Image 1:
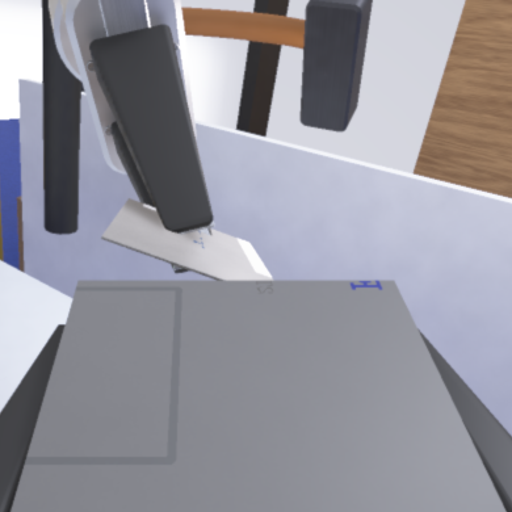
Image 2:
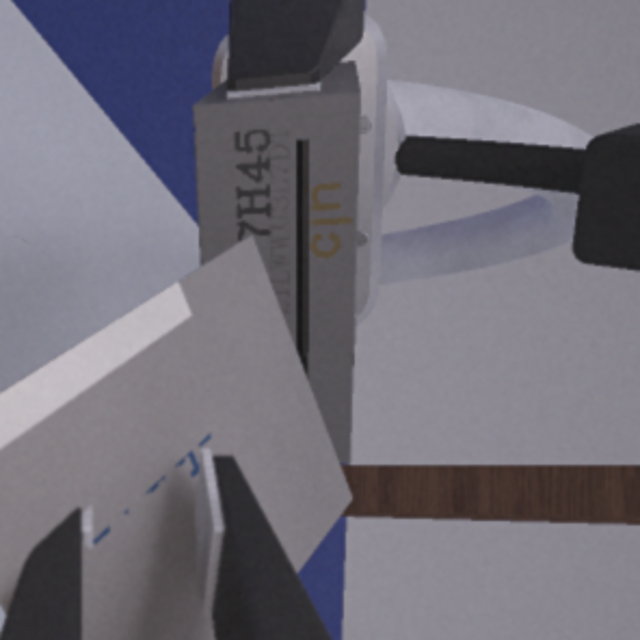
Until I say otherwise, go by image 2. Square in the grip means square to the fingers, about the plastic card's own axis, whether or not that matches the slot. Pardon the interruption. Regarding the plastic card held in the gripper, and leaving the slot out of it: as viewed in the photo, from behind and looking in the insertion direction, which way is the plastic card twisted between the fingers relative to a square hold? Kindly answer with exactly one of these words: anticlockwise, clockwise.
anticlockwise
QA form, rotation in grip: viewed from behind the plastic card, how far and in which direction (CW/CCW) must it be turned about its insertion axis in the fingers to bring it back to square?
29° CW
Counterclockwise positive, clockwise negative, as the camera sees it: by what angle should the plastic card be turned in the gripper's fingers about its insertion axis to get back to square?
-29°
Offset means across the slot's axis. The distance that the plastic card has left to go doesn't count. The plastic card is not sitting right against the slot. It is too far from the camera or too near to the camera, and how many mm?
Too far from the camera, by 11.3 mm.
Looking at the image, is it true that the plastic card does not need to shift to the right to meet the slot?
Yes
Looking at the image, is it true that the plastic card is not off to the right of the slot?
No
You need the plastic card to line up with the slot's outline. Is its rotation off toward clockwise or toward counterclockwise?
It's off toward counterclockwise.
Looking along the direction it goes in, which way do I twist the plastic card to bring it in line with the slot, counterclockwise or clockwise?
Twist it 21° clockwise.
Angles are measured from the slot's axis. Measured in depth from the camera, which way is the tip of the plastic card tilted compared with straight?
Toward the camera
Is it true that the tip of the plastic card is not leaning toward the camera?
No
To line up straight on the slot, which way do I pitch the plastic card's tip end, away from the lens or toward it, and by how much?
Away from the lens, 4°
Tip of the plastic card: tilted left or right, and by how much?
Right by 20°
